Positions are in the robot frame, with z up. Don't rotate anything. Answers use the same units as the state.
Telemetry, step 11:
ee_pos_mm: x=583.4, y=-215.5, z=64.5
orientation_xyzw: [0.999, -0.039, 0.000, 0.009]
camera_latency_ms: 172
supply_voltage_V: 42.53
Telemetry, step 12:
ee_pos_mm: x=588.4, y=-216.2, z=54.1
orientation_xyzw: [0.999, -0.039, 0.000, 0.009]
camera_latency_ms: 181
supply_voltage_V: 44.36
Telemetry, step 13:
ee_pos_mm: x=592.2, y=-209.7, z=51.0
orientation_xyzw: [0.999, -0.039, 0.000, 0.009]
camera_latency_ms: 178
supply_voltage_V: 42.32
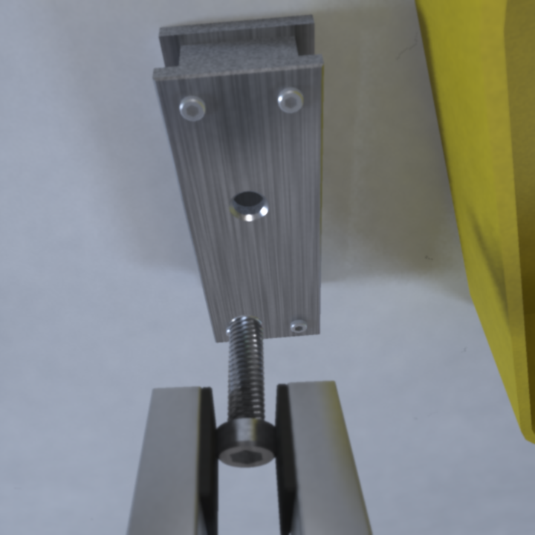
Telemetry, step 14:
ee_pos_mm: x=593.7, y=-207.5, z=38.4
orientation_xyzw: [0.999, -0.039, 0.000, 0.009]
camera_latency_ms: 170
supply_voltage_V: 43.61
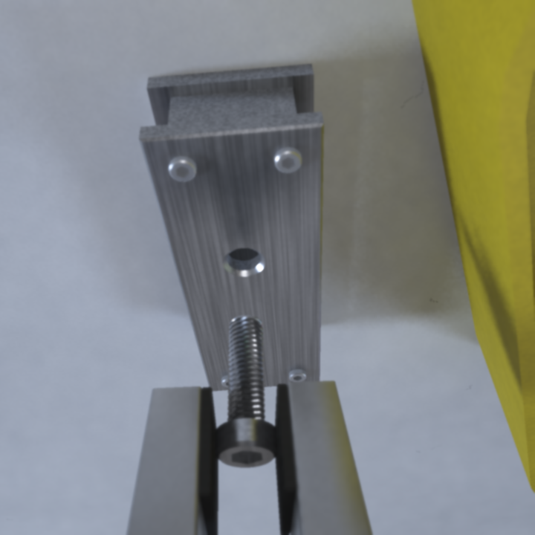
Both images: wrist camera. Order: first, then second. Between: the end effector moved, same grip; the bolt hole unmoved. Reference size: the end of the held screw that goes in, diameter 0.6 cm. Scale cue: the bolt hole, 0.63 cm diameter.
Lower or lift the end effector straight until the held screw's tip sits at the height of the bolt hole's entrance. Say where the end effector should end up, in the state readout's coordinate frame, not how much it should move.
x=593.7, y=-207.5, z=27.1
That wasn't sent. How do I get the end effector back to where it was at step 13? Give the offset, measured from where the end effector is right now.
x=-1.5, y=-2.2, z=12.6
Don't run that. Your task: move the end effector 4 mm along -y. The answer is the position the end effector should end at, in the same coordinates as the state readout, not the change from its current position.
x=593.7, y=-211.5, z=38.4
